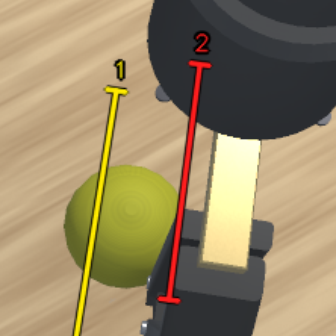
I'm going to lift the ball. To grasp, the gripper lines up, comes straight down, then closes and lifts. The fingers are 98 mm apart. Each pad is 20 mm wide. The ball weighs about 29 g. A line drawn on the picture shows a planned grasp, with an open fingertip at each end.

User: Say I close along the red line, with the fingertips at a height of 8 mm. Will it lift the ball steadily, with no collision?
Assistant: No
